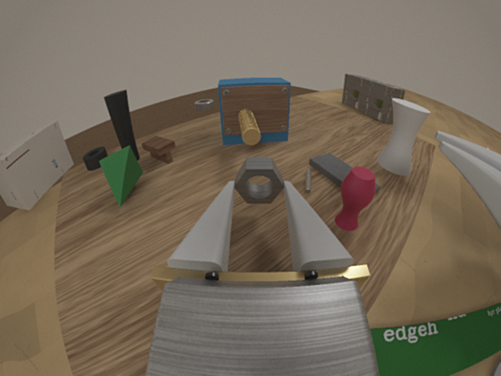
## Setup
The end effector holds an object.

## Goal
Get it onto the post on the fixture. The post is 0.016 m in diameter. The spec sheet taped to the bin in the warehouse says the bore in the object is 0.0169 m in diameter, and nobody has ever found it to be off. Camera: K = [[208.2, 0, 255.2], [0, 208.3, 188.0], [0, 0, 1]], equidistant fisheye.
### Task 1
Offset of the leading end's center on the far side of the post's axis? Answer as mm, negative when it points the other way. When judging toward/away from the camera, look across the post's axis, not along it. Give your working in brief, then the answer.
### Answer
Leading end at [259, 174], post at [251, 137]
Gap along the axis ≈ 46.8 mm
Pushed straight on, it lands at [251, 143]
Its miss has a component of 6.5 px further from the camera
Scale that way ≈ 1.1 px/mm
Offset = 6.5 / 1.1 = 5.9 mm
Final answer: 5.9

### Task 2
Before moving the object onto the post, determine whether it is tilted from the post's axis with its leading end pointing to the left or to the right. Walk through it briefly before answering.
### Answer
Leading end at [259, 174]
10 mm back along its center line: [259, 183]
If it were straight, that would be at [261, 183]
The difference has a component of 2.1 px to the left
At about 1.66 px/mm, that's 2.1 / 1.66 = 1.3 mm
Its back end leans asin(1.3 / 10) = 7° that way, so its leading end points to the right
Final answer: Right
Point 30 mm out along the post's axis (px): [256, 153]
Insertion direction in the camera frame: [-0.12, -0.60, 0.79]
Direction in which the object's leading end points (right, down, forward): [0.00, -0.62, 0.79]
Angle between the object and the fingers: 0°
